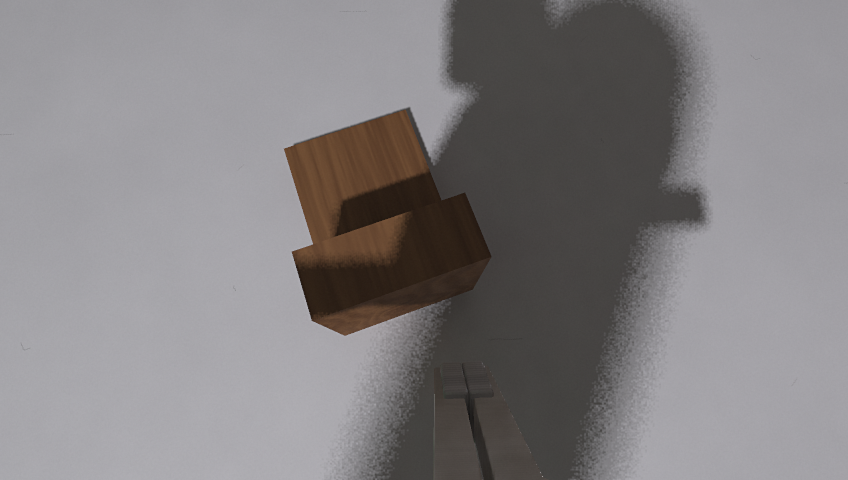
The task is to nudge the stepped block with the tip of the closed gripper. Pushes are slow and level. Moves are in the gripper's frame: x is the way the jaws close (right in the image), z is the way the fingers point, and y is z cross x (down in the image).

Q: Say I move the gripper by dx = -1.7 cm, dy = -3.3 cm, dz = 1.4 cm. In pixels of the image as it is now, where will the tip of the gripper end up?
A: [398, 260]

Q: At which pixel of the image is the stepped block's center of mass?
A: [386, 244]

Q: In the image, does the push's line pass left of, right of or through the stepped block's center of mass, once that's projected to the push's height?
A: Through it

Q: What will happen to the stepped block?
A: It slides along with almost no turn.
